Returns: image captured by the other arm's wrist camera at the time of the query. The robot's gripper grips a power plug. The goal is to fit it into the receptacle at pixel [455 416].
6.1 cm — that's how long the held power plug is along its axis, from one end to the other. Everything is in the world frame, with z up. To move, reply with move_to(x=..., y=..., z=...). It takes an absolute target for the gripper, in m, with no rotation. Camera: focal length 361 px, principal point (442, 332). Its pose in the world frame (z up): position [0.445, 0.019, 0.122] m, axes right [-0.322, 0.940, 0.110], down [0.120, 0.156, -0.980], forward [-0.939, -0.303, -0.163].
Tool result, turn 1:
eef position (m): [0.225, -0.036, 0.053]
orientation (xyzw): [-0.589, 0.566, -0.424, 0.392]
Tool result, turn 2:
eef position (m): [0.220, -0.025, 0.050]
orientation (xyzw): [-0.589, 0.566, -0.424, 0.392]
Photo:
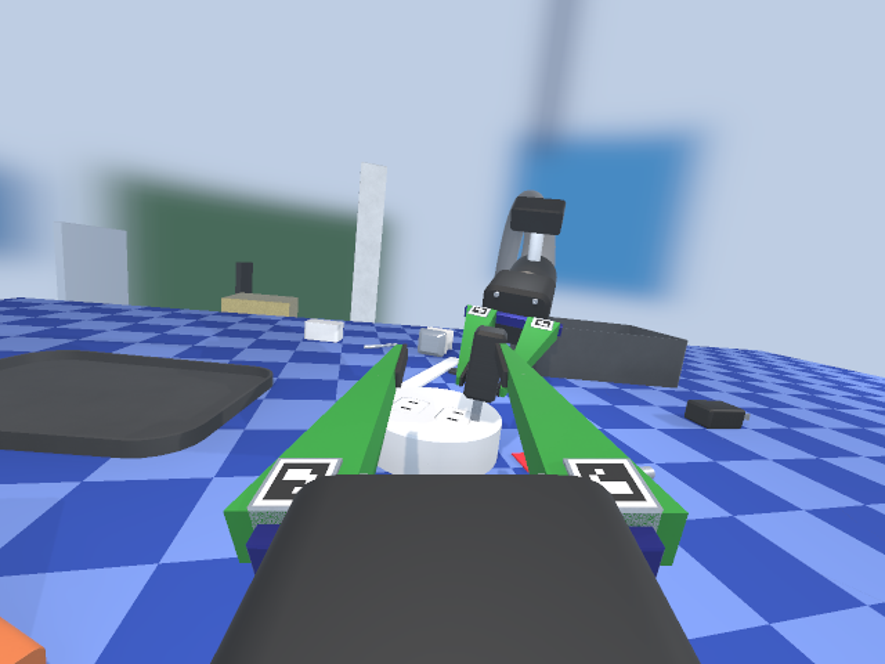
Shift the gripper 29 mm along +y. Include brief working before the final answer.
Now at [0.220, -0.025, 0.050]
Move by [0.000, 0.029, 0.000]
x: 0.220 + 0.000 = 0.220
y: -0.025 + 0.029 = 0.004
z: 0.050 + 0.000 = 0.050
=> move_to(x=0.220, y=0.004, z=0.050)
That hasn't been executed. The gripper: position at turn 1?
[0.225, -0.036, 0.053]
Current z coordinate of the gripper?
0.050 m
